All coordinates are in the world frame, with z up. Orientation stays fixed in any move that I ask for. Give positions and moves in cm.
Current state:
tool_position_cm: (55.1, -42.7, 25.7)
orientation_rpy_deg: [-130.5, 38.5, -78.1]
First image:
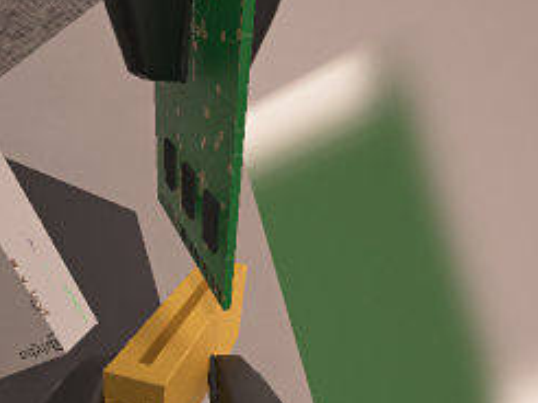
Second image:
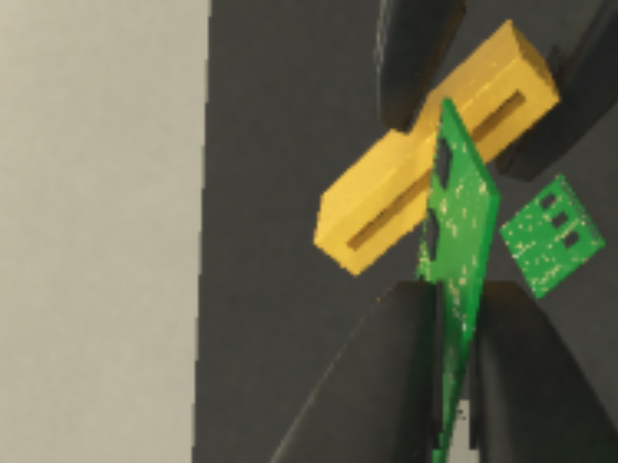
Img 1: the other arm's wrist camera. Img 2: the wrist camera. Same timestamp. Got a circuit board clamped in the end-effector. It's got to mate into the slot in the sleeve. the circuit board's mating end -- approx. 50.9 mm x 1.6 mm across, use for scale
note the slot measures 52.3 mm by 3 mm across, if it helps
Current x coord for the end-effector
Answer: 55.1
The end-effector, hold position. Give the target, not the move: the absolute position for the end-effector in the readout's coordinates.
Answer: (55.1, -42.7, 25.7)
